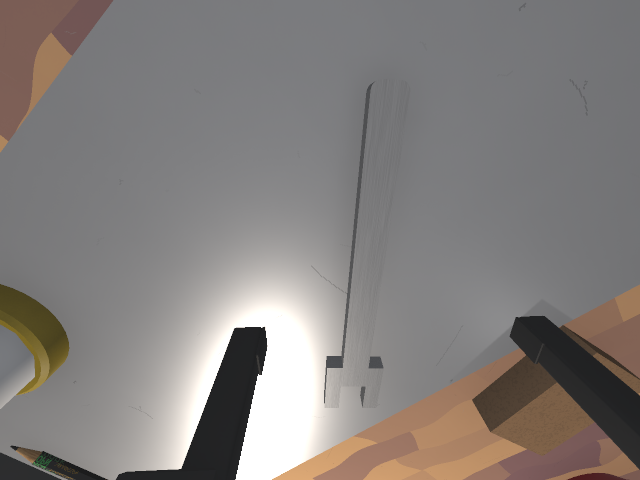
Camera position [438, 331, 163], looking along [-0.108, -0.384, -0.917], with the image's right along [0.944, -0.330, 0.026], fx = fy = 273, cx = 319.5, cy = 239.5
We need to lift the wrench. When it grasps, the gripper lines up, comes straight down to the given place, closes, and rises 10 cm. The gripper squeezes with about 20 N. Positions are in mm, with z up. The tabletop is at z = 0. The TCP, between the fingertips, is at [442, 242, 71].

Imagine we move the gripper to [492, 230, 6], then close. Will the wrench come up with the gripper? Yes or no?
No
